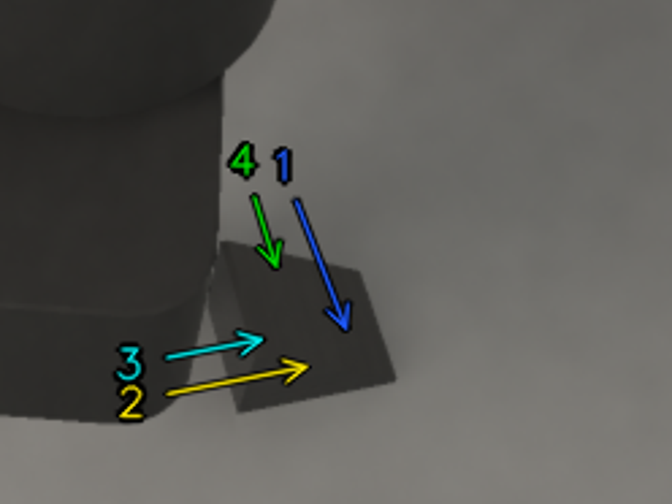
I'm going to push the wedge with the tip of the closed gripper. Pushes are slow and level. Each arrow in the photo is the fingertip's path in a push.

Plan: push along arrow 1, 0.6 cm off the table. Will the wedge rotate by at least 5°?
Yes.

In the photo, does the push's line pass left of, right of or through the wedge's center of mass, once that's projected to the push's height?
Right of it

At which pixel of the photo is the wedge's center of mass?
[284, 327]

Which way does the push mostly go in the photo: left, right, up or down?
down

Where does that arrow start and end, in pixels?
From [296, 200] to [345, 327]
